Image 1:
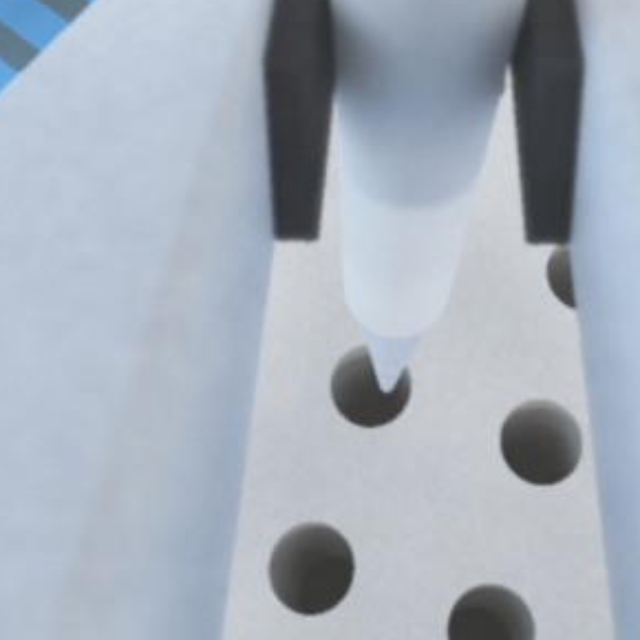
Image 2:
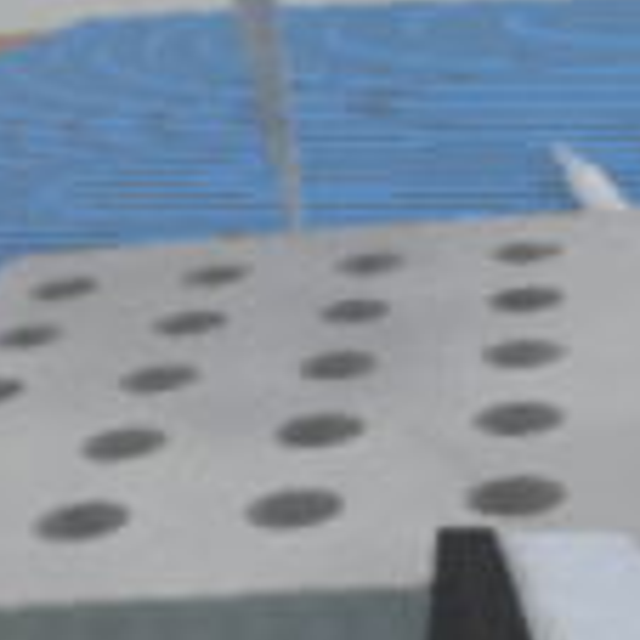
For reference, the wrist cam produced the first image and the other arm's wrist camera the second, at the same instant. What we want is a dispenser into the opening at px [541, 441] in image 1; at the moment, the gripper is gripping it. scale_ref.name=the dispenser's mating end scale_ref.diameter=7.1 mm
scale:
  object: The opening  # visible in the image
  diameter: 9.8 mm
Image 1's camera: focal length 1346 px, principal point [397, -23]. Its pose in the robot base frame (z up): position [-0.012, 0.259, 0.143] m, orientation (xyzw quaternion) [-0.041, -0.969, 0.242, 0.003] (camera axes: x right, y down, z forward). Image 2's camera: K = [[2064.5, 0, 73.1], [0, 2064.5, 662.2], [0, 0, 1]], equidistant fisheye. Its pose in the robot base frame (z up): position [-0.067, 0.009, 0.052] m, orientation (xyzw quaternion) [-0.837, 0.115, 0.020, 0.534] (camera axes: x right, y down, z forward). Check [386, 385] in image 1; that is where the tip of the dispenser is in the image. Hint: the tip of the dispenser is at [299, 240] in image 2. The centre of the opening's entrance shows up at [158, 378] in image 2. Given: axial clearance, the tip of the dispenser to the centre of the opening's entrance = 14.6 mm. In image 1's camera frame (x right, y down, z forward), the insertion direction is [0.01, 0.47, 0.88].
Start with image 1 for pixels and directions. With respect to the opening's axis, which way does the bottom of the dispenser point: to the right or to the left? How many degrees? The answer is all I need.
Left, 2 degrees
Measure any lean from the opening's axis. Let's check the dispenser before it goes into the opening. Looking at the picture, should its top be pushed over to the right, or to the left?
Left
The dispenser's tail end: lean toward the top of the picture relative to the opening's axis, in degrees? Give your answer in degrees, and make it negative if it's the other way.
-2
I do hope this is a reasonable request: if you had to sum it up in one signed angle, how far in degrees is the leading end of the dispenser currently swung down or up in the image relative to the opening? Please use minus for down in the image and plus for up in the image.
+2°
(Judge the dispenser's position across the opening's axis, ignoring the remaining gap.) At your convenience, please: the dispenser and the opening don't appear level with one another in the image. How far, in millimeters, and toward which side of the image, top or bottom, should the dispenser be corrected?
Toward the bottom, 3.7 mm
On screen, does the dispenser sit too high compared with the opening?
Yes
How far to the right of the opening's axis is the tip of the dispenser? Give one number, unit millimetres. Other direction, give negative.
-17.8
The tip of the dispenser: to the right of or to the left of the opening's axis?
Left
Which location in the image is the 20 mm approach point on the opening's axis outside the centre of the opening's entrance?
[556, 410]
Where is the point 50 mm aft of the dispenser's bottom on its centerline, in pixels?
[398, 271]
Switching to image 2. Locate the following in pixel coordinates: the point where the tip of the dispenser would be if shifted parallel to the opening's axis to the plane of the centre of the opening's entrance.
[314, 361]
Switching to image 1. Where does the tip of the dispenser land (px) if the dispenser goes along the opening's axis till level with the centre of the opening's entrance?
[389, 410]
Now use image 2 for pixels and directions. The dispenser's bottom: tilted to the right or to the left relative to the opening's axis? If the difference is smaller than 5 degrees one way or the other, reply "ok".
ok
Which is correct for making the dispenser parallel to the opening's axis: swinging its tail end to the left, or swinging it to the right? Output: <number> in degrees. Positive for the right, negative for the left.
2
